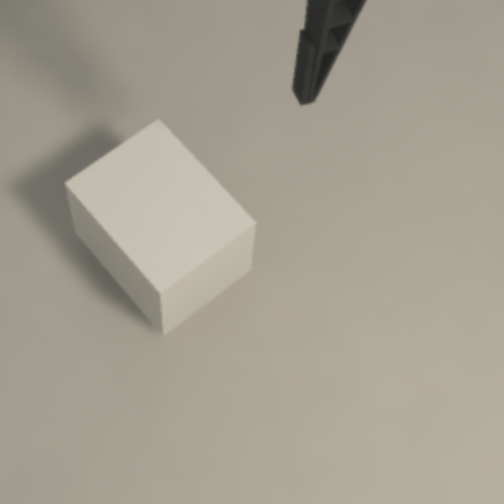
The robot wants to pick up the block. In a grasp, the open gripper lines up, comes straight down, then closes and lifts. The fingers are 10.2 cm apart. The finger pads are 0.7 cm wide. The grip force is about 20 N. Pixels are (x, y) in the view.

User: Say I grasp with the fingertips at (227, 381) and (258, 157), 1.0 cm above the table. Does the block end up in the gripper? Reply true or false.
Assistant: false
